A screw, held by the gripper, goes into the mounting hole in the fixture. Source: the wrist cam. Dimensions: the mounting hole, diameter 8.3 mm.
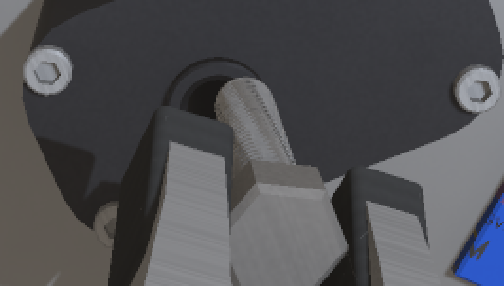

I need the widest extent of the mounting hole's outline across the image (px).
61 px
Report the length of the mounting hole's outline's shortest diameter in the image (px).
57 px
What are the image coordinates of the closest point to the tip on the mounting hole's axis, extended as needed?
(219, 122)
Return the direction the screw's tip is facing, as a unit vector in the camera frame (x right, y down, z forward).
[-0.11, -0.24, 0.96]
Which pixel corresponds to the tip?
(244, 104)
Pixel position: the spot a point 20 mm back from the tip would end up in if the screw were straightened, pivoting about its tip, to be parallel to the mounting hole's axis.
(254, 164)
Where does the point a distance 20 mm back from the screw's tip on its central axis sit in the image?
(258, 159)
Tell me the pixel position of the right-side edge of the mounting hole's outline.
(248, 106)
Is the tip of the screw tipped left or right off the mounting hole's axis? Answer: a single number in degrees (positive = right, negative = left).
-2
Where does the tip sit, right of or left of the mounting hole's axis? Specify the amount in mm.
Right, 3.6 mm
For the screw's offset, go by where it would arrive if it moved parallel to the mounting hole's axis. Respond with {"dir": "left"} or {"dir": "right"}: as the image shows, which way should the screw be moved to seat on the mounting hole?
{"dir": "left"}
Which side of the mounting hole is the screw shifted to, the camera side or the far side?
The camera side, 2.0 mm.
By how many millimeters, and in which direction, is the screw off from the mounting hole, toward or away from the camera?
2.0 mm toward the camera
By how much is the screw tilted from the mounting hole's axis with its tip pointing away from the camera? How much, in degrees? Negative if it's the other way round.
1
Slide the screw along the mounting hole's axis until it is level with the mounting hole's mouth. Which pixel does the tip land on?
(242, 93)
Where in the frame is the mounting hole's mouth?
(217, 111)
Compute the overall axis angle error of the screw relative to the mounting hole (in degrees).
2°
